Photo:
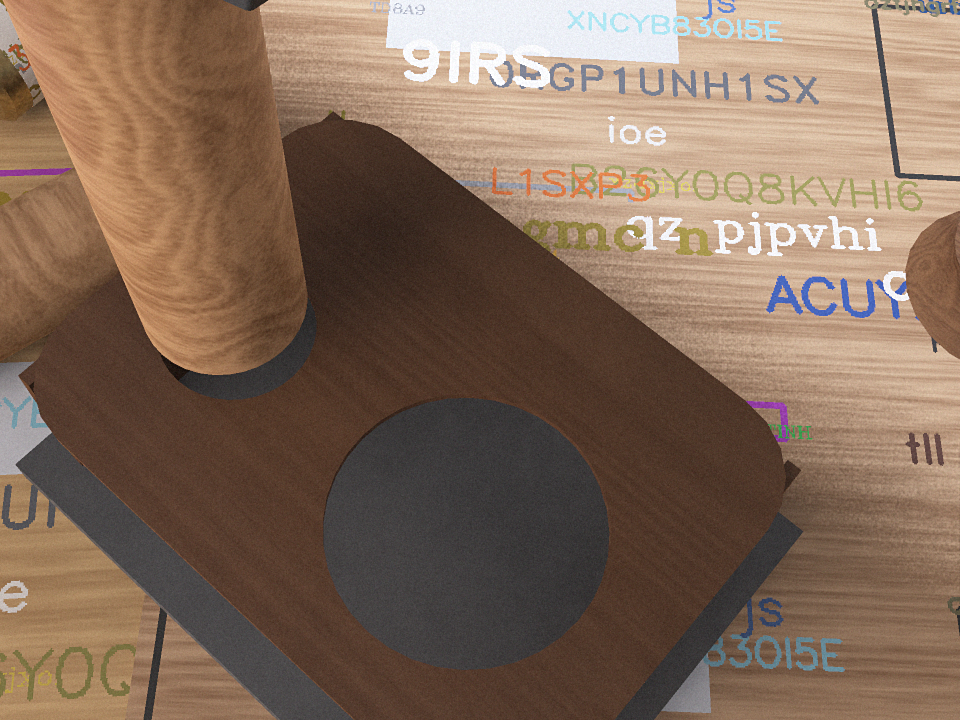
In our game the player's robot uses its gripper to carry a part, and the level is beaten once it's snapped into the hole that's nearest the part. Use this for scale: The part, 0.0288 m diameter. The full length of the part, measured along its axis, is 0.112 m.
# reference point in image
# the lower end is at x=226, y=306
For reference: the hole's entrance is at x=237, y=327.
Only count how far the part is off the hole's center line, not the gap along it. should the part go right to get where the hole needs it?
yes
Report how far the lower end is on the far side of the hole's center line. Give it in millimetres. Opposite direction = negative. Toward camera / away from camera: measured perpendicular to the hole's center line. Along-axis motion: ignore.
-1.0
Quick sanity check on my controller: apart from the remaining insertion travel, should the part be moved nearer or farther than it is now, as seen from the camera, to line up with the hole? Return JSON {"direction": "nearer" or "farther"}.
{"direction": "farther"}
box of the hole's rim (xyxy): [157, 260, 315, 399]
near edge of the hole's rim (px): x=256, y=396
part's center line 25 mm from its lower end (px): x=203, y=229
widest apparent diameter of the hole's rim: 160 px
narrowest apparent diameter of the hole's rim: 138 px
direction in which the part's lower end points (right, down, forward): [-0.04, 0.44, 0.90]
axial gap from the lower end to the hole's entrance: 10.4 mm
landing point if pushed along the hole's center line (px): x=234, y=333
